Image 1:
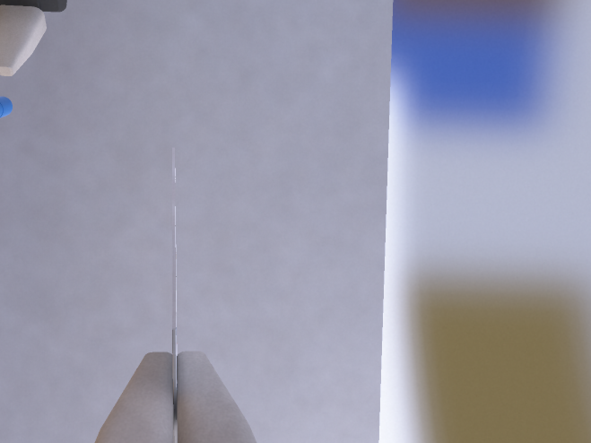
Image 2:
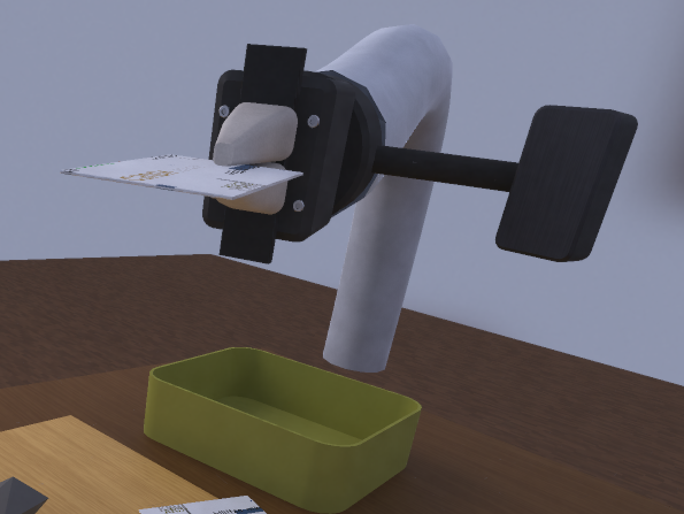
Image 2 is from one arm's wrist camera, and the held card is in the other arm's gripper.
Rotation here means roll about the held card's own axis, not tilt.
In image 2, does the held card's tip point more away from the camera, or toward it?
toward
